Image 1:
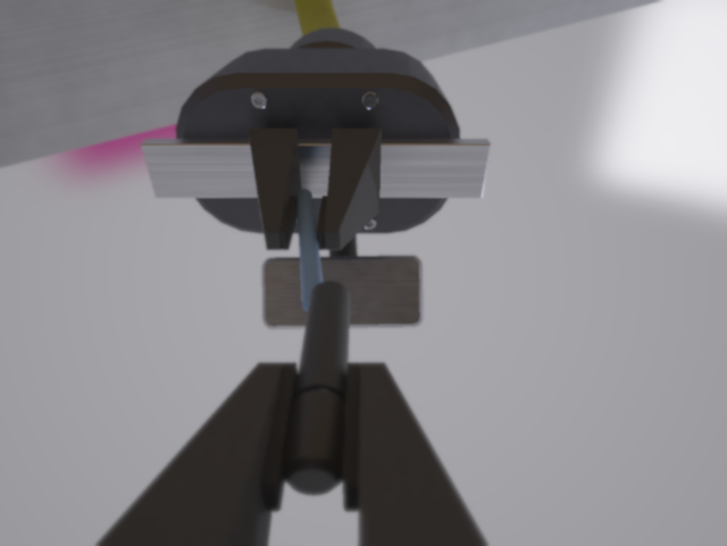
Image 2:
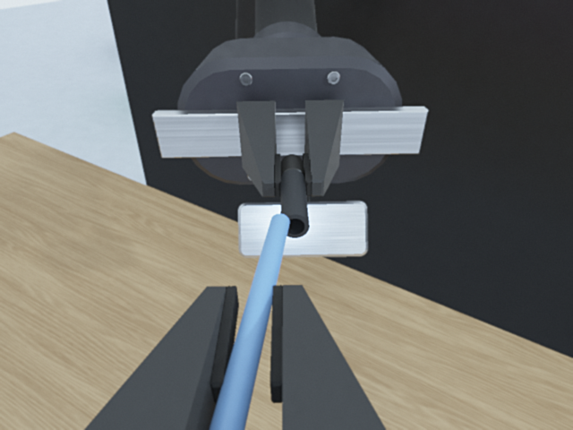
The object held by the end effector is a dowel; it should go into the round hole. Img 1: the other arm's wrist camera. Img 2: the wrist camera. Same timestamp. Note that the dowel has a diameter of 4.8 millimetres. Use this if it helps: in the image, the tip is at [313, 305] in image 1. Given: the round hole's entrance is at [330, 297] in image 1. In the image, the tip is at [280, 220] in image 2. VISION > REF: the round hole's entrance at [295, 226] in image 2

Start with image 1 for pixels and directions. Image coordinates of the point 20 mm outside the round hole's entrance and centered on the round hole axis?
[335, 243]

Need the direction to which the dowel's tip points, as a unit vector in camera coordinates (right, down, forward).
[0.14, 0.56, -0.82]

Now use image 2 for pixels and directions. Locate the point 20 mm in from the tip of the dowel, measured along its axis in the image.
[266, 276]

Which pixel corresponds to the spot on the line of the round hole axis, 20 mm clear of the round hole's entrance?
[297, 280]

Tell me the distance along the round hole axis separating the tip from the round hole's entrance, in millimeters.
3.2

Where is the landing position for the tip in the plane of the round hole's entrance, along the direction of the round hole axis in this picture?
[280, 213]

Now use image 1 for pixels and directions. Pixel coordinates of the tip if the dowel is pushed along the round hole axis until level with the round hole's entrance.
[312, 315]

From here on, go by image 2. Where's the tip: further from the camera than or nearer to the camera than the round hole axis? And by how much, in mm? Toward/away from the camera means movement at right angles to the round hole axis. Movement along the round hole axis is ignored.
4.5 mm nearer

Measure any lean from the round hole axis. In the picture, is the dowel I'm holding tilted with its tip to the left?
No

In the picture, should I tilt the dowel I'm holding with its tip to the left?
Yes

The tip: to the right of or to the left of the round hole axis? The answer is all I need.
Left

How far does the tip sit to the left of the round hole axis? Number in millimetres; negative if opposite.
+3.7
